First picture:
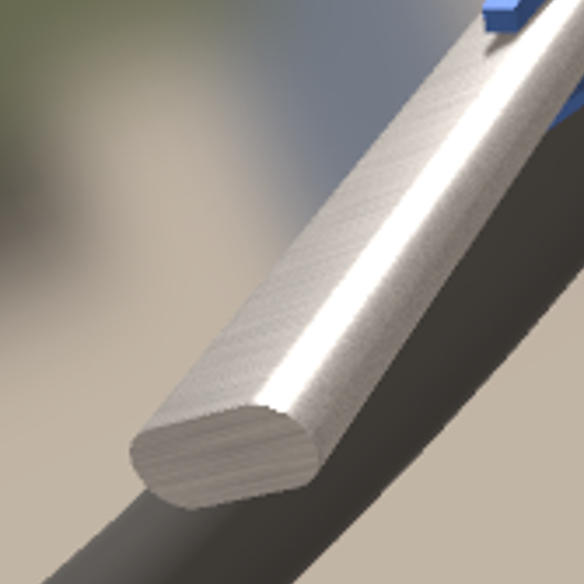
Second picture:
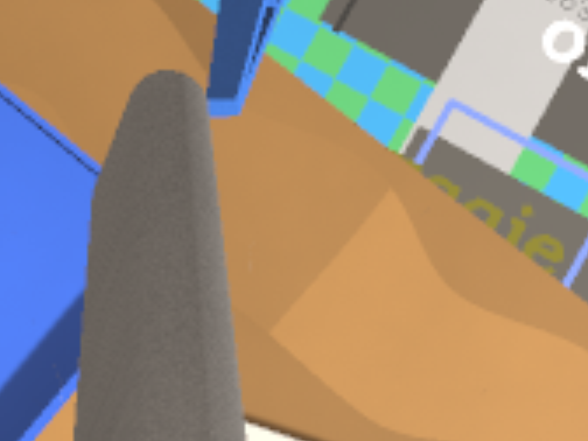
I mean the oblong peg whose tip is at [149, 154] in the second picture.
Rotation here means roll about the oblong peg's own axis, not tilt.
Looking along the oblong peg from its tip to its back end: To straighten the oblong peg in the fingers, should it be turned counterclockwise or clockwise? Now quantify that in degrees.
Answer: 21° clockwise

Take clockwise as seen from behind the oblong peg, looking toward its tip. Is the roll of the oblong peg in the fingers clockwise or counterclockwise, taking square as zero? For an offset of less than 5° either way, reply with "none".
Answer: Clockwise

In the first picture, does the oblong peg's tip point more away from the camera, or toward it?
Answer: Toward
